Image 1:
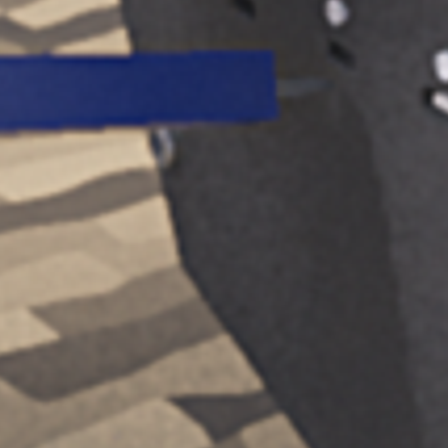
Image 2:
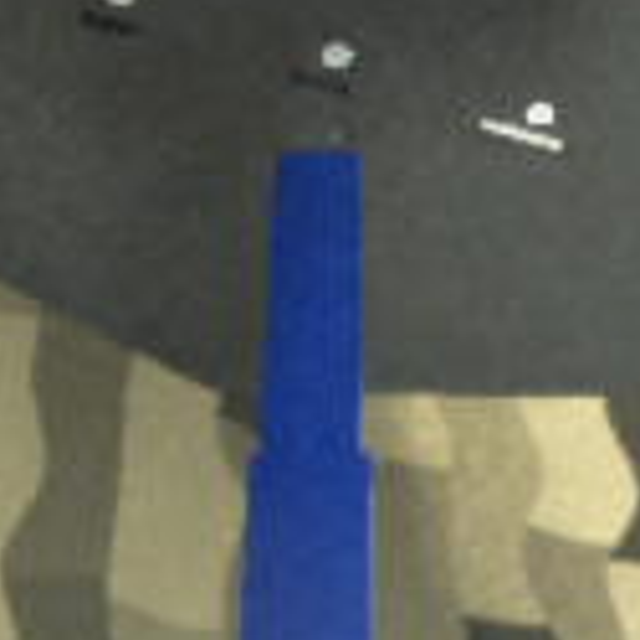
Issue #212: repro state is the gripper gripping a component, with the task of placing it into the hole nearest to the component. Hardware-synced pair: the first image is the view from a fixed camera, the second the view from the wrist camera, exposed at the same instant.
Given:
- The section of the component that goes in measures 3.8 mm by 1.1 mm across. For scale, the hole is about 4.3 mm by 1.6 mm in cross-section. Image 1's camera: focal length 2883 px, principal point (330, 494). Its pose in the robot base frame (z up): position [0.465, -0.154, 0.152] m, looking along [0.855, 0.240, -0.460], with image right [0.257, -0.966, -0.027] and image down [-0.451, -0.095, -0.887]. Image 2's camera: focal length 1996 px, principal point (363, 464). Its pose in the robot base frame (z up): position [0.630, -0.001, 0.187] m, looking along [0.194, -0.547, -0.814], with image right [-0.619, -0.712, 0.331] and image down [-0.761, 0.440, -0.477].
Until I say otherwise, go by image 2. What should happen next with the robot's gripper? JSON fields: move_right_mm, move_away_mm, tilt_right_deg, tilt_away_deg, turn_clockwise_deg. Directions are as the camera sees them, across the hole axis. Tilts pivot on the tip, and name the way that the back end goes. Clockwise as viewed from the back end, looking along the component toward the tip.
{"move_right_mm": -0.2, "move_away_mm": -2.2, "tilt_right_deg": -2, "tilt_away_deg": 10, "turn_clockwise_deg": 22}
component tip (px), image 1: (328, 86)
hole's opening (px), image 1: (340, 55)
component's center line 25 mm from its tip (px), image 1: (53, 95)
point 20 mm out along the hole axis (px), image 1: (122, 103)
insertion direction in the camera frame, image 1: [0.86, -0.26, 0.44]
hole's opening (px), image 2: (320, 86)
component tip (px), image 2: (320, 121)
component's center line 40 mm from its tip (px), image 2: (310, 531)
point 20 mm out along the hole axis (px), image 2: (301, 300)
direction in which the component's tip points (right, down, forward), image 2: [0.00, -0.76, 0.65]
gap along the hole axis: 0.2 cm
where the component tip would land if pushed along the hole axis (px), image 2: (321, 105)
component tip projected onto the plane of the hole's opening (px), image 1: (345, 82)

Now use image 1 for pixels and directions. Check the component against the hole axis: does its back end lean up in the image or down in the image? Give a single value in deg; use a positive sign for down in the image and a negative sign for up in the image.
-9

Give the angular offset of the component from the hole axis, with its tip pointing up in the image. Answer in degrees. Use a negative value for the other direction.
-9
